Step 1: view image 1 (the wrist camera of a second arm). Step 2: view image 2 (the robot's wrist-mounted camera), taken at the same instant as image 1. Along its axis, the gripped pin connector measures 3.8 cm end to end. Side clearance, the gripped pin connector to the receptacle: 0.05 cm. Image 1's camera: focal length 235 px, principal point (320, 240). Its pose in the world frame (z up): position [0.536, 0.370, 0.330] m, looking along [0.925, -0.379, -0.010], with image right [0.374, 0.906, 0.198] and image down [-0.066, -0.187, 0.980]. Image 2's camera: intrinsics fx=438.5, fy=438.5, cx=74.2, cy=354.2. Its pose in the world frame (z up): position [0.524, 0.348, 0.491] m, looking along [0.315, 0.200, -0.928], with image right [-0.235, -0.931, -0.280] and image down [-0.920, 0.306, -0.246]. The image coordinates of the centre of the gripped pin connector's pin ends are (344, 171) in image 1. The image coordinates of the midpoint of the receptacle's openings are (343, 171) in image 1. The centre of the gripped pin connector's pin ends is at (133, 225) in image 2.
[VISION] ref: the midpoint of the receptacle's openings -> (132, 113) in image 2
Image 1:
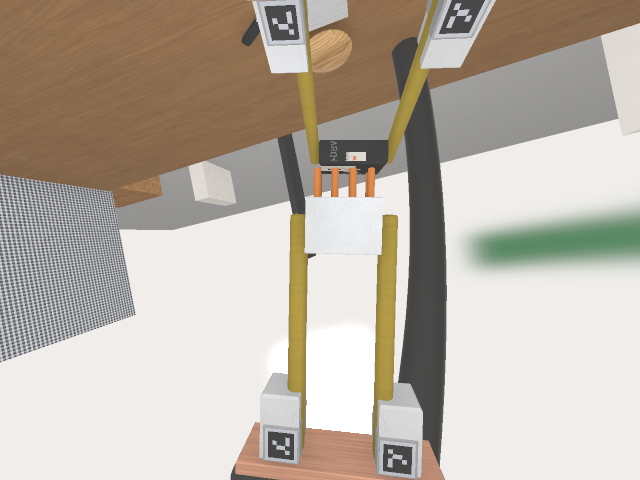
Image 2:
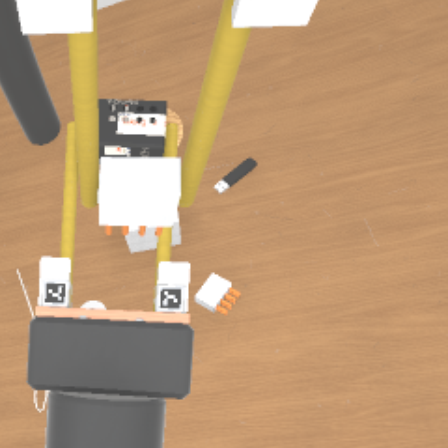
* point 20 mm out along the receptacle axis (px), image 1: (343, 195)
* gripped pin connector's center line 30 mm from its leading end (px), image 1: (342, 235)
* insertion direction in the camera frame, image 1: [0.02, -1.00, -0.03]
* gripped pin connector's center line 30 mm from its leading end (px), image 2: (138, 187)
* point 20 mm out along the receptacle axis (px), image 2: (135, 84)
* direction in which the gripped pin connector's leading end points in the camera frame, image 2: [0.06, 0.26, 0.96]
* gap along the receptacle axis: 23.6 mm
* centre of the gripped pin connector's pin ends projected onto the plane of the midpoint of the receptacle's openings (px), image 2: (130, 249)
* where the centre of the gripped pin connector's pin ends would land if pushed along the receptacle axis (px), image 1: (345, 119)

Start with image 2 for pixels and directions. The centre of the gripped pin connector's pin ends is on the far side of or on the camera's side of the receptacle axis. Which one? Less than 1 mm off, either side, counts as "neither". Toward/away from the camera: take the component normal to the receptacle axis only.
camera's side

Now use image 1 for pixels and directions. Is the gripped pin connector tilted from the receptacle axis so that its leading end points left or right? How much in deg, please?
0°

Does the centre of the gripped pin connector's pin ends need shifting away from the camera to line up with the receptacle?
yes

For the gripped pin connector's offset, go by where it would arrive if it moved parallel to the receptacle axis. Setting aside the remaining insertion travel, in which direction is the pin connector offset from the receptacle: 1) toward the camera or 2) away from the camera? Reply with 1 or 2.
1
